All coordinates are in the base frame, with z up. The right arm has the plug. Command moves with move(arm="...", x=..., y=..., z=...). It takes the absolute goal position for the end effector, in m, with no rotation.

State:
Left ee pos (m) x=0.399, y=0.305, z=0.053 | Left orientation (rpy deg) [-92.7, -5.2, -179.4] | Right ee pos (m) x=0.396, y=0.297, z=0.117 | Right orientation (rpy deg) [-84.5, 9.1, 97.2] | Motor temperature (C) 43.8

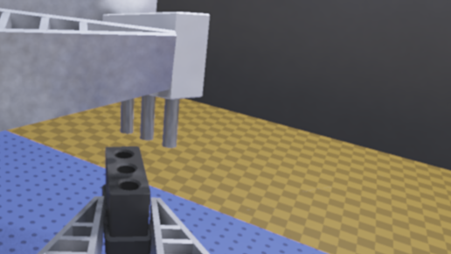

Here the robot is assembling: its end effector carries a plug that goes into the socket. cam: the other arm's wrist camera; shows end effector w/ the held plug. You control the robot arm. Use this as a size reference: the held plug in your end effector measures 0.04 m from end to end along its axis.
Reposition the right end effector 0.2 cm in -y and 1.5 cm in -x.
move(arm="right", x=0.381, y=0.295, z=0.117)
